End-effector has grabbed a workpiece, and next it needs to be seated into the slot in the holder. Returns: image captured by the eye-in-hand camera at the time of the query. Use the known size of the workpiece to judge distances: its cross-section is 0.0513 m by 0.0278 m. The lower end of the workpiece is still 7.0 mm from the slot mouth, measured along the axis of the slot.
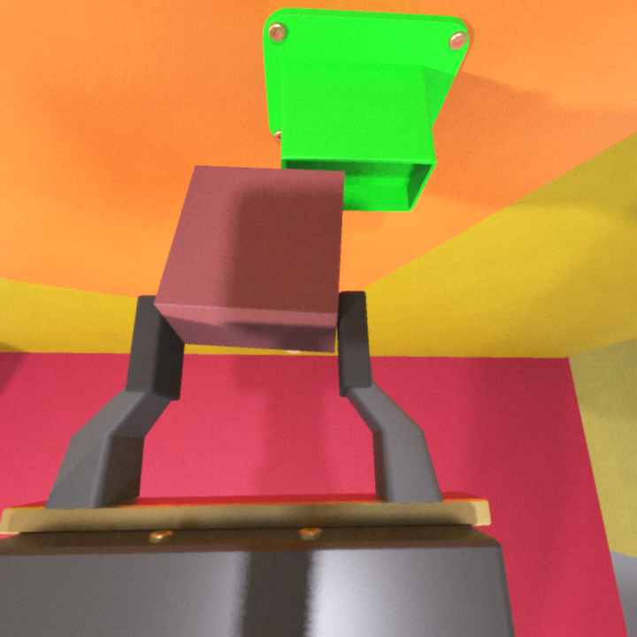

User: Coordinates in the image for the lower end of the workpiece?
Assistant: (273, 198)
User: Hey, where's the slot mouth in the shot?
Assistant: (353, 187)
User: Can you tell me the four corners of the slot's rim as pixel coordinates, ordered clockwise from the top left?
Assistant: (285, 160), (432, 164), (409, 210), (286, 208)
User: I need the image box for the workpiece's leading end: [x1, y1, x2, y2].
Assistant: [195, 164, 344, 226]
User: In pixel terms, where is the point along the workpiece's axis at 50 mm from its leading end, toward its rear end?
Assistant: (255, 316)
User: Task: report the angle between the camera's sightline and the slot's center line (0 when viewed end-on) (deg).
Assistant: 54°
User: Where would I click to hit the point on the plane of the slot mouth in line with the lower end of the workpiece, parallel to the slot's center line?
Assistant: (274, 182)
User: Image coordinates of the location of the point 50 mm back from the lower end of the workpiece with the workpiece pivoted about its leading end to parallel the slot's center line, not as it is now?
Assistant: (271, 326)
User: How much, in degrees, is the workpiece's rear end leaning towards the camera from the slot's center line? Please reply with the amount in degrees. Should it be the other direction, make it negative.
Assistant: 10
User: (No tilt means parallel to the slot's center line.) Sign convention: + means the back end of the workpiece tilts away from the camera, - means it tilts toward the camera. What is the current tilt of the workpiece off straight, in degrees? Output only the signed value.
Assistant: -10
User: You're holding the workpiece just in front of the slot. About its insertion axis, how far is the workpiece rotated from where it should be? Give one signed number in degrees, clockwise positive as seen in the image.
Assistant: -4°
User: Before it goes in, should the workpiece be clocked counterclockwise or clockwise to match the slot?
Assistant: clockwise
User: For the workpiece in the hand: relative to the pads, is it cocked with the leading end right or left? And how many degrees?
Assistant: Right, 5°
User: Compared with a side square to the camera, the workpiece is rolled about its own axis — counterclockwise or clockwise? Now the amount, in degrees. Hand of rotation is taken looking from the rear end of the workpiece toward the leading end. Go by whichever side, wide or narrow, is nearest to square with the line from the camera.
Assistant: Counterclockwise, 13°
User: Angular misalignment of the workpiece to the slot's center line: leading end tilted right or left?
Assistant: Right
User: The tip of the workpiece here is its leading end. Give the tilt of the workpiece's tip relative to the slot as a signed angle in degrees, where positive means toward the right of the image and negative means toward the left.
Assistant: +5°
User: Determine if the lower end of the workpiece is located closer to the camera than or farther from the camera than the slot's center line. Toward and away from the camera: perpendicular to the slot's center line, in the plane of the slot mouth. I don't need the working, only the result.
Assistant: Closer
